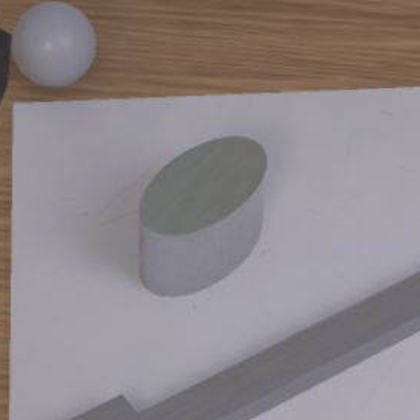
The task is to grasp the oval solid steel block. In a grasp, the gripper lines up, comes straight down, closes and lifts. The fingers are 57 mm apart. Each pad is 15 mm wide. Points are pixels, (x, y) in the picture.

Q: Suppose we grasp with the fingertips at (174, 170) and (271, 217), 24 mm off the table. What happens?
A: It's held firmly, and lifts cleanly.
